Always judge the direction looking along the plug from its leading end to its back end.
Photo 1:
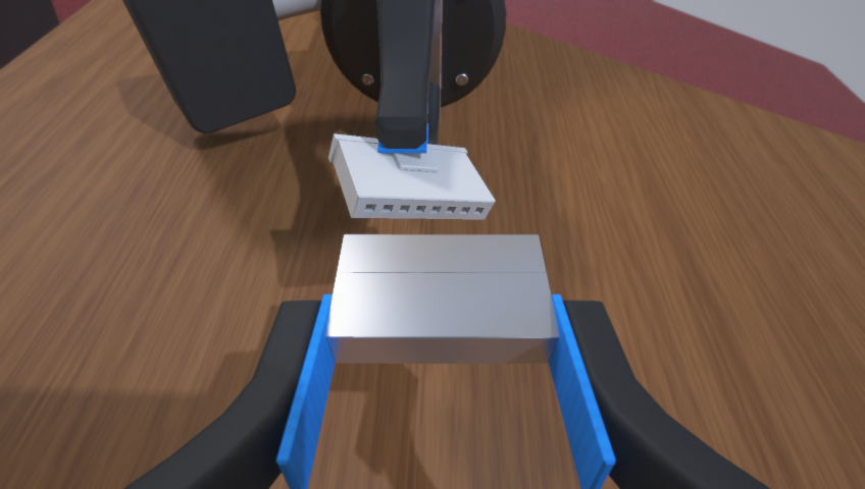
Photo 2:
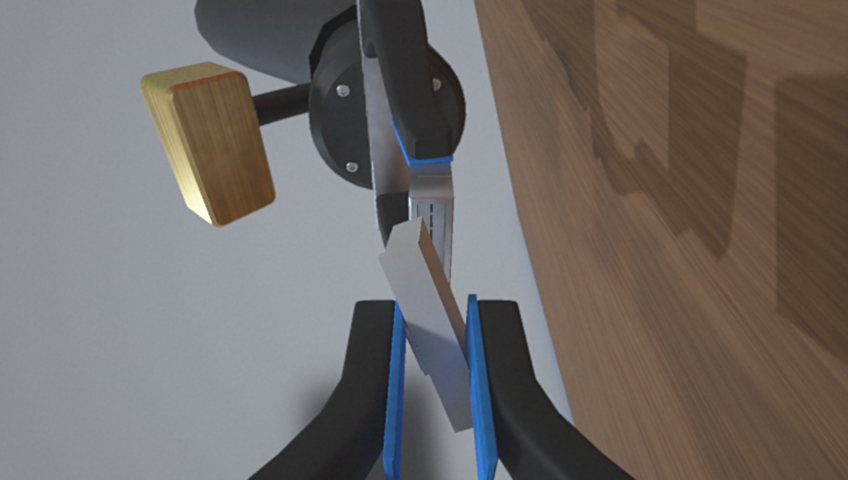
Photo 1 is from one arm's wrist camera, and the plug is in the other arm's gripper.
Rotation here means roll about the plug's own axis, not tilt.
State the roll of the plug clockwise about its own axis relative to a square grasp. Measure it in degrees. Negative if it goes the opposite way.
21
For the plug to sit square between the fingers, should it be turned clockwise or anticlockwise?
Anticlockwise
